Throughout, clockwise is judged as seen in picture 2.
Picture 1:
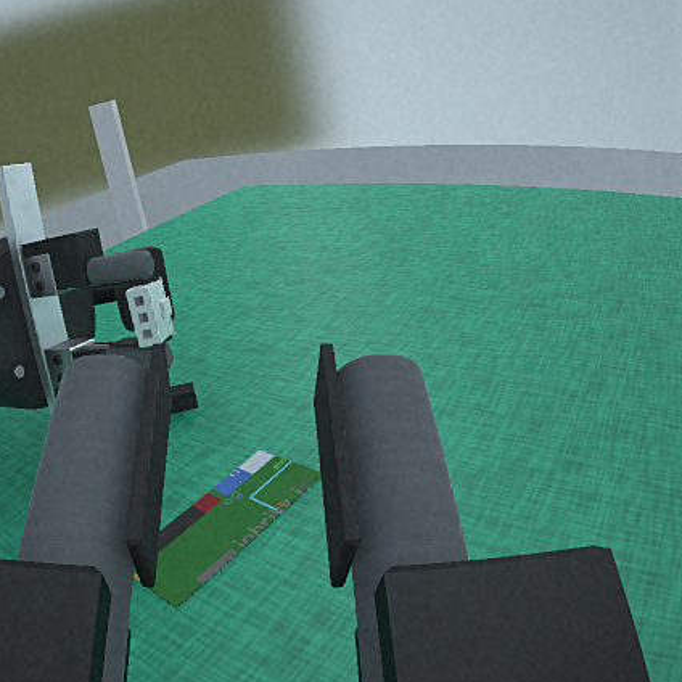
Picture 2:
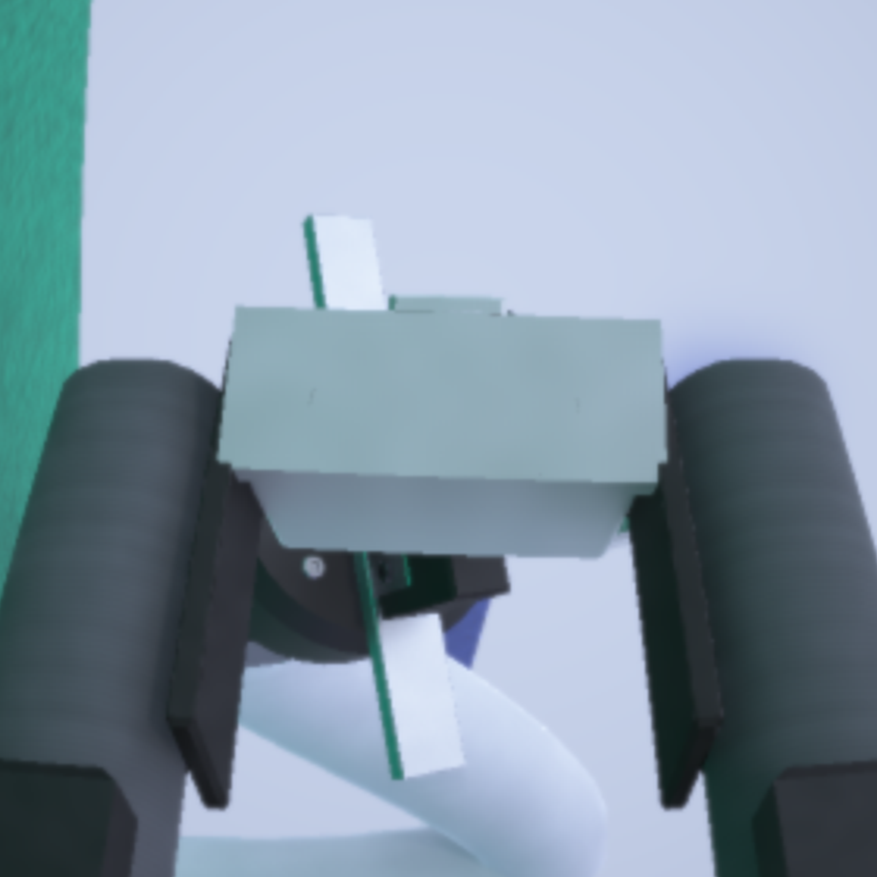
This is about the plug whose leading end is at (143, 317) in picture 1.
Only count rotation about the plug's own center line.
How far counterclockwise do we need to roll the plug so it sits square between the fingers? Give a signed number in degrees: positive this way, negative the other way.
2
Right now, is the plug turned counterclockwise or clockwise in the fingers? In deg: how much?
2° clockwise
